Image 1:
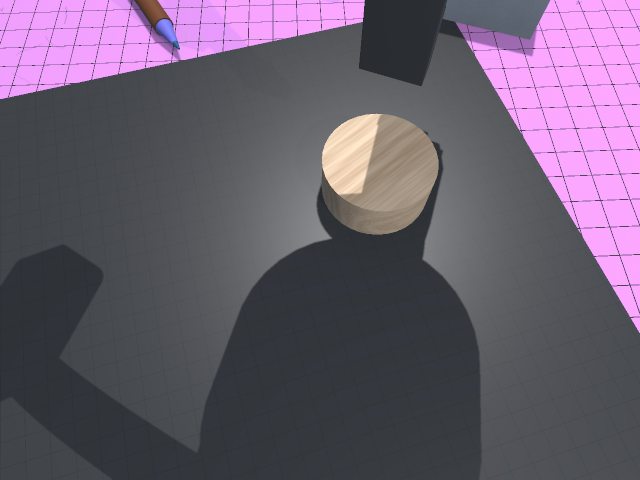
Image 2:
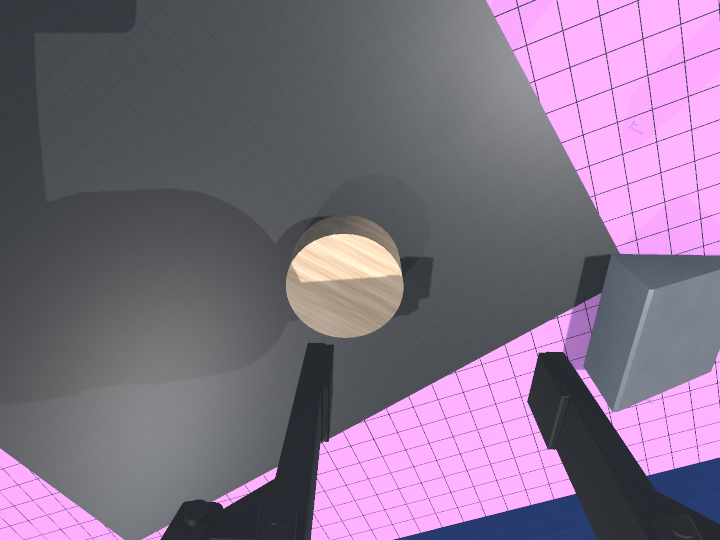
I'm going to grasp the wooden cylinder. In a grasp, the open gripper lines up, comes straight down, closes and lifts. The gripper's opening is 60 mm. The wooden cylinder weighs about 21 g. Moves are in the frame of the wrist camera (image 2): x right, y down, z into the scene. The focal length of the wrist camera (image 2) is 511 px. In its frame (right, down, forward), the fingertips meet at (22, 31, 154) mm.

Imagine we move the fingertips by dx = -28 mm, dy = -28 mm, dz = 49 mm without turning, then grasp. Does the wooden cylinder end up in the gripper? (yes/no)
yes
